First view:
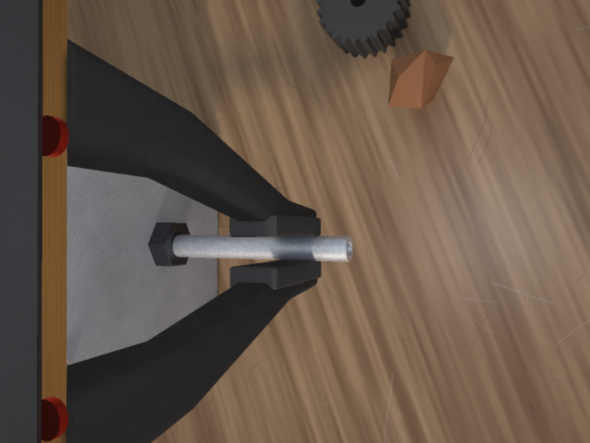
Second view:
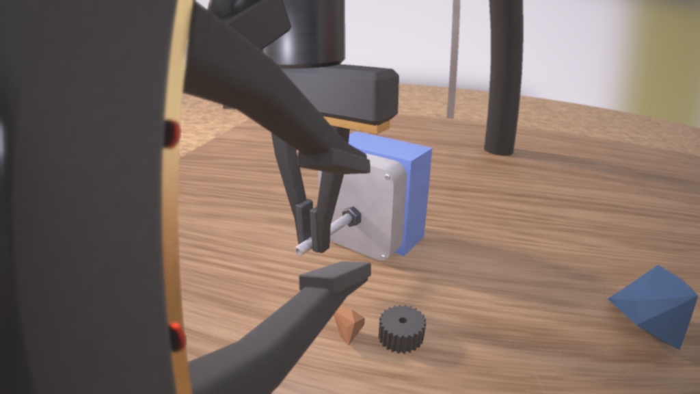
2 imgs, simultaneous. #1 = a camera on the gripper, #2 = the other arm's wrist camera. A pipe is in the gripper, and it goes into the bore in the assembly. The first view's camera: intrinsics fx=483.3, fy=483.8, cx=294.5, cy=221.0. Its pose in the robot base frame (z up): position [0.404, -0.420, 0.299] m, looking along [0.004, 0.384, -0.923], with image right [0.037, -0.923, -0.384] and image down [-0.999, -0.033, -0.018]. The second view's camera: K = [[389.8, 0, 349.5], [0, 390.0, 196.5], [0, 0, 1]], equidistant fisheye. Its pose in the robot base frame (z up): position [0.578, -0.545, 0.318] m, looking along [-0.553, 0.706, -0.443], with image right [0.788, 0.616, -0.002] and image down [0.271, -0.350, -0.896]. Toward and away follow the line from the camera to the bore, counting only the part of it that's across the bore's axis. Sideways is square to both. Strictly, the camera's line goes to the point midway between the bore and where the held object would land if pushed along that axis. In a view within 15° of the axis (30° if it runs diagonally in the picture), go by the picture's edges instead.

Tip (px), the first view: (179, 245)
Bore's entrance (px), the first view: (179, 244)
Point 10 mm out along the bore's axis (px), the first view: (202, 244)
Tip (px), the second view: (348, 217)
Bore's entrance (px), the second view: (349, 218)
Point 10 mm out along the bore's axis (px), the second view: (342, 223)
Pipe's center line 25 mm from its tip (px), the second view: (330, 229)
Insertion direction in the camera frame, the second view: [0.59, -0.36, 0.73]
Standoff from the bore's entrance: 0.1 mm
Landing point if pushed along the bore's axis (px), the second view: (348, 217)
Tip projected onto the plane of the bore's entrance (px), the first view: (179, 245)
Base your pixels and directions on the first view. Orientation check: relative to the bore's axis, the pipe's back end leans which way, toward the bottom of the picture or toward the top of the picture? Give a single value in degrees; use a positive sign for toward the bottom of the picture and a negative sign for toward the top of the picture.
0.0
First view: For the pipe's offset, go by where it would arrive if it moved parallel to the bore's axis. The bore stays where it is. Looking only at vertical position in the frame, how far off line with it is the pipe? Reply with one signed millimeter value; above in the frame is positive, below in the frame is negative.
-0.6 mm
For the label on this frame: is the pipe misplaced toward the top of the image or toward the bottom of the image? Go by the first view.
Bottom
